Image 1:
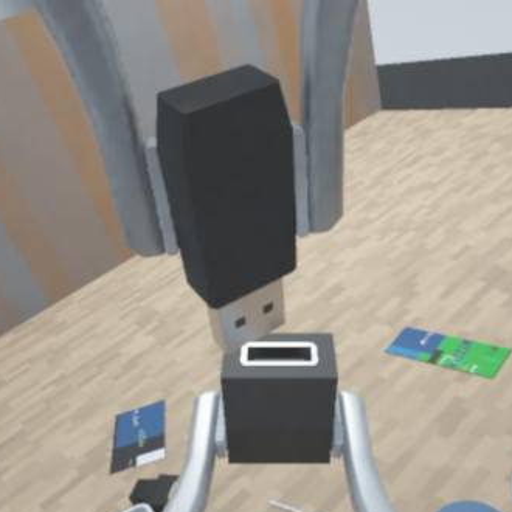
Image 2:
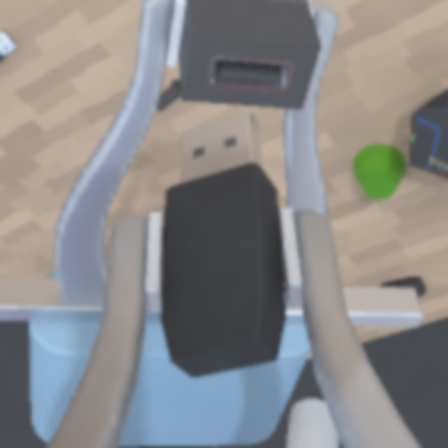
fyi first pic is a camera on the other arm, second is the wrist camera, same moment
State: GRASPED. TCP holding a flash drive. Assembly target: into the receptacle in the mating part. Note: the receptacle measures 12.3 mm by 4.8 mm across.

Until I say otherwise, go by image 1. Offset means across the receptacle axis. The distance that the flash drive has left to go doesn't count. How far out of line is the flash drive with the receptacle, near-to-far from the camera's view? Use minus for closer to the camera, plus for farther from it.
-4.6 mm

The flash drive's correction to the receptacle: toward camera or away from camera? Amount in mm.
Away from camera, 4.6 mm.

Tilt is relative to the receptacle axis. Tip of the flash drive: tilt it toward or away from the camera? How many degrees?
Toward, 9°

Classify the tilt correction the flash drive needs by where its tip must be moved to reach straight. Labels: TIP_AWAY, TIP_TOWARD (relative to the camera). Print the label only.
TIP_TOWARD

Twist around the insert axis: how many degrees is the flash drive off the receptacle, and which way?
35°, counterclockwise

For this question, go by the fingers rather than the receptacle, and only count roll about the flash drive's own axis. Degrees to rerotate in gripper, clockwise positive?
+24°

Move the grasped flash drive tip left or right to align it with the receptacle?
Right

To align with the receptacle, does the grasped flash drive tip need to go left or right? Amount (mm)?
Right, 5.1 mm

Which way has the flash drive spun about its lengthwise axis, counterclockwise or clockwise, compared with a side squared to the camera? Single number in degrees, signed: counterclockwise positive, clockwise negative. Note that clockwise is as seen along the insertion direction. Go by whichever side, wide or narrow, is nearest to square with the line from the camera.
28

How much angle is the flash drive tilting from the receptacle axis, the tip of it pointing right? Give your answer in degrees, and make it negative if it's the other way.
3

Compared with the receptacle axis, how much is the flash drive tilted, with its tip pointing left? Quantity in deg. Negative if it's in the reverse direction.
-3
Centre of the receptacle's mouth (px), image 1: [279, 353]
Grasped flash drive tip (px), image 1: [249, 332]
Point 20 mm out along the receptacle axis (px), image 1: [279, 257]
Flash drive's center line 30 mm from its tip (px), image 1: [228, 166]
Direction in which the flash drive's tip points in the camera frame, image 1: [0.05, 0.65, 0.76]
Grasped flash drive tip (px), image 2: [220, 127]
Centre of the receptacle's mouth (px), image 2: [250, 74]
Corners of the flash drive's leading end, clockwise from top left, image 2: [180, 130], [249, 108], [260, 124], [193, 146]
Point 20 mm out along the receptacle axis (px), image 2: [265, 156]
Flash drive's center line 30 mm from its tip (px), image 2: [223, 294]
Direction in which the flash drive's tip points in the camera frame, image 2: [-0.03, -0.80, 0.61]
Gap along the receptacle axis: 8.5 mm
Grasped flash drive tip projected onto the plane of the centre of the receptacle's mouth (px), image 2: [216, 94]
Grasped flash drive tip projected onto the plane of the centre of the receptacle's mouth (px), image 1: [251, 370]
